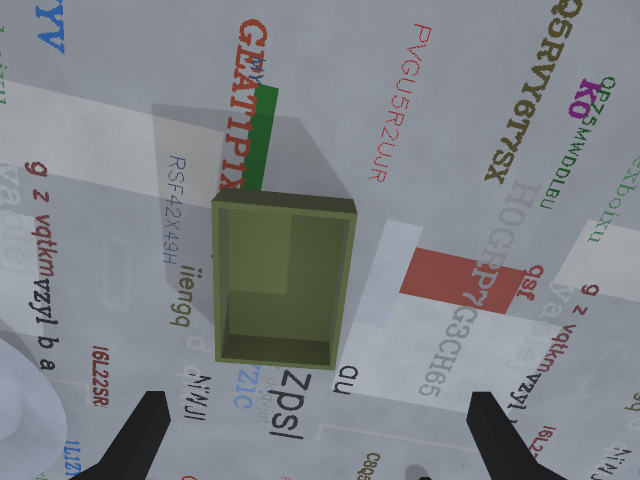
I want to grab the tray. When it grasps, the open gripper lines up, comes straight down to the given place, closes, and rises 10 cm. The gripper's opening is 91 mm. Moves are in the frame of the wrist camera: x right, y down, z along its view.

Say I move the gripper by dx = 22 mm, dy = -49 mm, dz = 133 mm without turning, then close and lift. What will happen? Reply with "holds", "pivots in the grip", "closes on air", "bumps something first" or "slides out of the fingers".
holds

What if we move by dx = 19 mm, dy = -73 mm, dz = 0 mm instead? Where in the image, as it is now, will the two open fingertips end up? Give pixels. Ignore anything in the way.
(230, 165) and (531, 166)

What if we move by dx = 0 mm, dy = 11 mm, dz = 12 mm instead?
(182, 423) and (454, 423)

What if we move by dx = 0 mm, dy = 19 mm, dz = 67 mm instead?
(225, 382) and (412, 382)

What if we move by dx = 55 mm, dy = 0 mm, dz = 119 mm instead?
(334, 319) and (478, 319)
